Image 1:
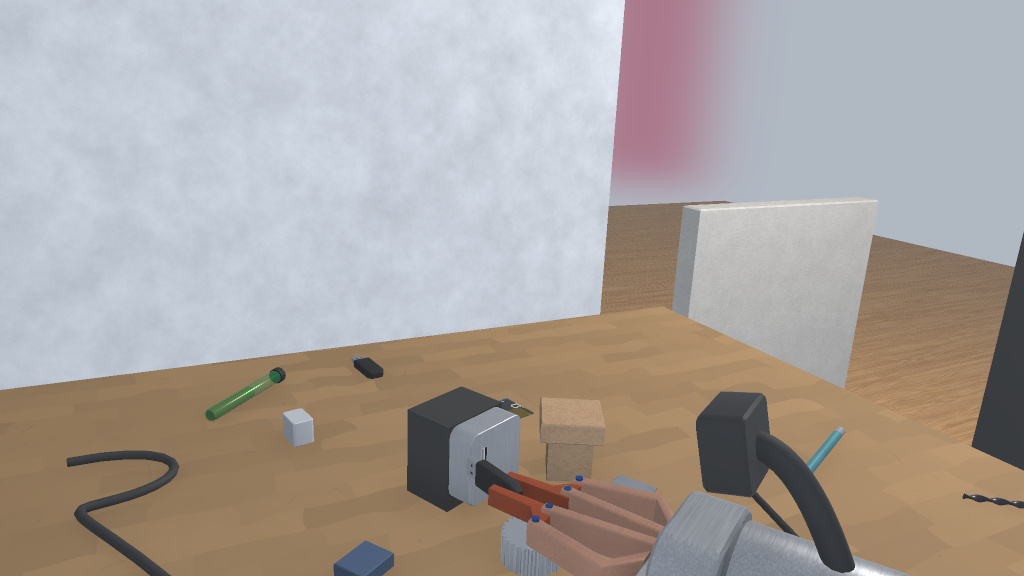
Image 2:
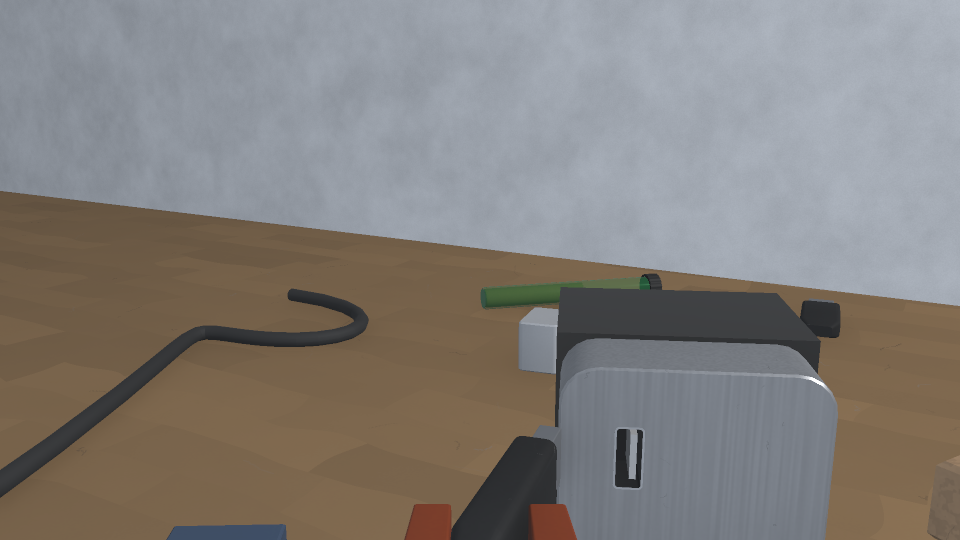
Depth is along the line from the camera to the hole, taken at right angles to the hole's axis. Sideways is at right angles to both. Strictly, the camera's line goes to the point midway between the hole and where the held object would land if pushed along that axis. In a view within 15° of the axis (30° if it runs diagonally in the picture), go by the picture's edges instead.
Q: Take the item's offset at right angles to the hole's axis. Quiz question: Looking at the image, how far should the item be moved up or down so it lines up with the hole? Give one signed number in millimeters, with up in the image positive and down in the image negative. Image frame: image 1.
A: +9 mm

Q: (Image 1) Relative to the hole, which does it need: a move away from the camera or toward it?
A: away

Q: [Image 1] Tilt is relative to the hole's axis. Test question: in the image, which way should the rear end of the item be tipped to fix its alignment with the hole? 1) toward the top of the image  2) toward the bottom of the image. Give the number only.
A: 1

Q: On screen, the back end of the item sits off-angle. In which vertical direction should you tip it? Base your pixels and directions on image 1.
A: Up

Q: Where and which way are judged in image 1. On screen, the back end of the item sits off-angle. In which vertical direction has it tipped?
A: Down

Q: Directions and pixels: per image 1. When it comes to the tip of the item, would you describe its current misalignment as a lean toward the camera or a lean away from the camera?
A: Away

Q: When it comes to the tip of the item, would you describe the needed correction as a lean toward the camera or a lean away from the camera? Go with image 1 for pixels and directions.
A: Toward

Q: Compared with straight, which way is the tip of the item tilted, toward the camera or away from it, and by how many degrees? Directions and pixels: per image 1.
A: Away from the camera, 9.9°
